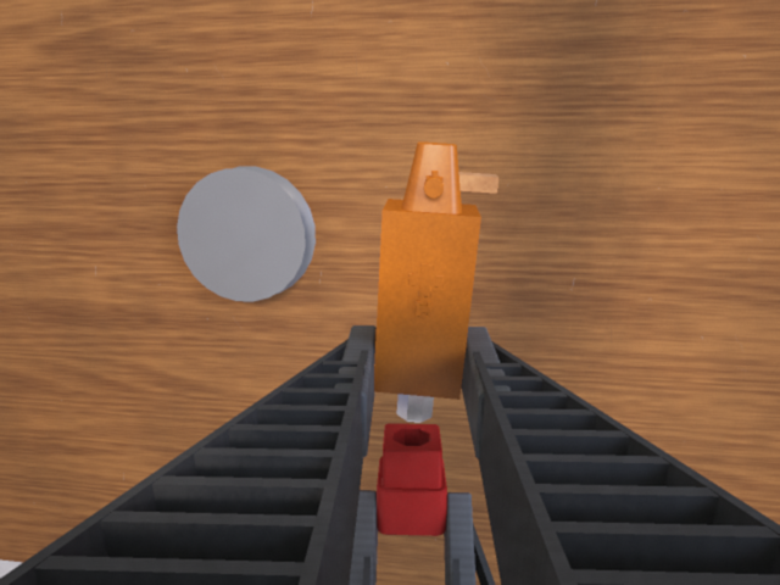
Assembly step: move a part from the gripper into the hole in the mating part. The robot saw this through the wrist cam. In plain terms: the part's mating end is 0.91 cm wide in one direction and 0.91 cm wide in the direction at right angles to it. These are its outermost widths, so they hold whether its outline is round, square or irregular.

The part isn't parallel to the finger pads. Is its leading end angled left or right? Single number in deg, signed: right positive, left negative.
-3
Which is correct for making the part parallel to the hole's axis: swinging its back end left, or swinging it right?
Left
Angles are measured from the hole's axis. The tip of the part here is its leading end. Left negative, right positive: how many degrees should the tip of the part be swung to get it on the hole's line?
3°
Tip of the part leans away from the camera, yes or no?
Yes
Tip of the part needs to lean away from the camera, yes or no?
No
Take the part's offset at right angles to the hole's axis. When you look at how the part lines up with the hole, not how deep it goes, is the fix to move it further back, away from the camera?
Yes
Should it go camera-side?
No.
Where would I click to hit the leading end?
[414, 412]
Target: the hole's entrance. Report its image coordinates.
[412, 436]
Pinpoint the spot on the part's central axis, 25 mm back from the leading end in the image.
[421, 325]
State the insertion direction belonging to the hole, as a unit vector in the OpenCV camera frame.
[0.00, 0.98, 0.21]
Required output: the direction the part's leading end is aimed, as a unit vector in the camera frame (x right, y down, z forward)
[-0.06, 0.94, 0.34]
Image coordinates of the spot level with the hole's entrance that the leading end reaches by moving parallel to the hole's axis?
[413, 443]
